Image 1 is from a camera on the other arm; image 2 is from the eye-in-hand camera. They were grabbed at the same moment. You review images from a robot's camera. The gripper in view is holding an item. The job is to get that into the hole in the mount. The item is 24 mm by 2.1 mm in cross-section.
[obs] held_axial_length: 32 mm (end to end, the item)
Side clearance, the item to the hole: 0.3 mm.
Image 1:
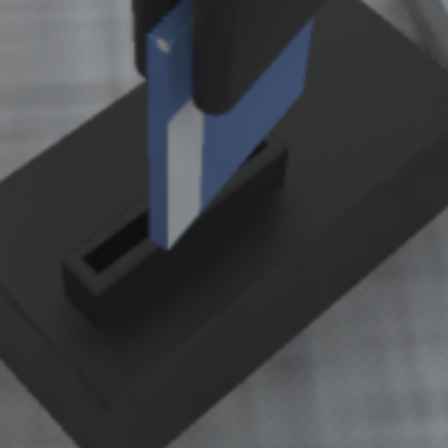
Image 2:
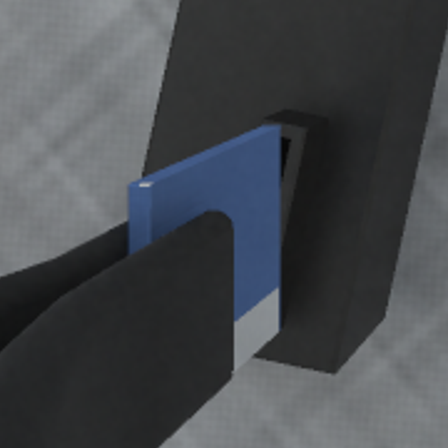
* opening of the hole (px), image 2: (259, 233)
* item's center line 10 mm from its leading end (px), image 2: (236, 251)
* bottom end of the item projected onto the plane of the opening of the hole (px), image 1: (226, 203)
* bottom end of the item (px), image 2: (271, 227)
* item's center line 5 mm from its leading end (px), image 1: (231, 136)
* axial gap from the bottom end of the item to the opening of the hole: 7.7 mm
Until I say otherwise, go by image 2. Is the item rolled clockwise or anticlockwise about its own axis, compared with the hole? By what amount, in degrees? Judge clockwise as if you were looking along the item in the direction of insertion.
anticlockwise, 12°
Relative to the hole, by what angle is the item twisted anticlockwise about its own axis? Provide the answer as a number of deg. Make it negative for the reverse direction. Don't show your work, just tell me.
12
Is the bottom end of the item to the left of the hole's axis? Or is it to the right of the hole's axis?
right
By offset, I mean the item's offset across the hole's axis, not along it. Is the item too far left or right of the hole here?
right
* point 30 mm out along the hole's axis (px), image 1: (181, 19)
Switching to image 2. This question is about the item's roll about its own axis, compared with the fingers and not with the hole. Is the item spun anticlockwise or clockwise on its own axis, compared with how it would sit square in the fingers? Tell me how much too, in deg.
0°
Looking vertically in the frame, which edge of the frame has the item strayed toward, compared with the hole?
The top edge
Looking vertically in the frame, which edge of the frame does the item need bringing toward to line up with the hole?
The bottom edge
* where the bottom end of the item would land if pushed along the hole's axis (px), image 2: (295, 212)
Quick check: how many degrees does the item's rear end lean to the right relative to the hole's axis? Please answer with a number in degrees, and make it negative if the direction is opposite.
0
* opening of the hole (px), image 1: (178, 199)
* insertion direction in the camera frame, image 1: [-0.04, 0.56, 0.83]
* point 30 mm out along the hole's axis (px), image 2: (141, 312)
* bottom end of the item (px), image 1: (229, 164)
